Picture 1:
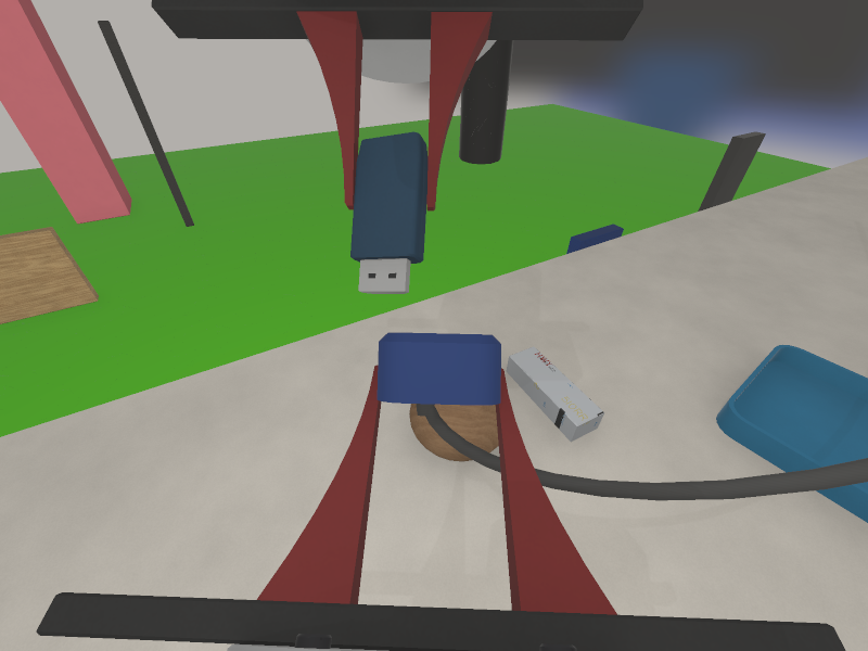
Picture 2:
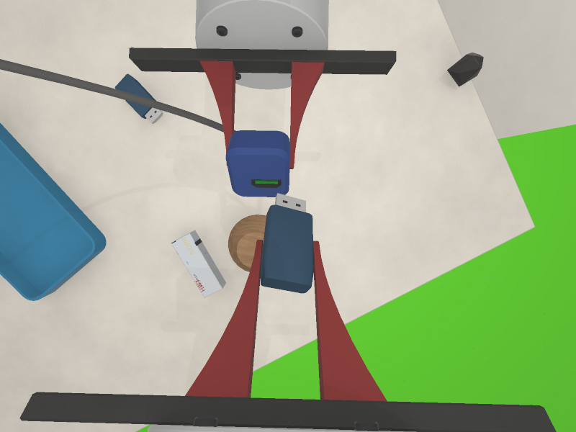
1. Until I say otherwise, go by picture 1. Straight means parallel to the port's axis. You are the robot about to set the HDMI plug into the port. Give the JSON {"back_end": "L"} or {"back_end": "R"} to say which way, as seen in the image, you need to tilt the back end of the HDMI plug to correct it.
{"back_end": "L"}

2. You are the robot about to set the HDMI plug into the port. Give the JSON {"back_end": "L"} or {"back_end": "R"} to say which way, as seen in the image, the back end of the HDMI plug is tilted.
{"back_end": "R"}

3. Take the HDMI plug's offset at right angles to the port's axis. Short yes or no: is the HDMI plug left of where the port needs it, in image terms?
Yes

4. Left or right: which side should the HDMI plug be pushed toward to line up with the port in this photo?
right

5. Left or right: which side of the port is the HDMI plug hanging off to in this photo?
left
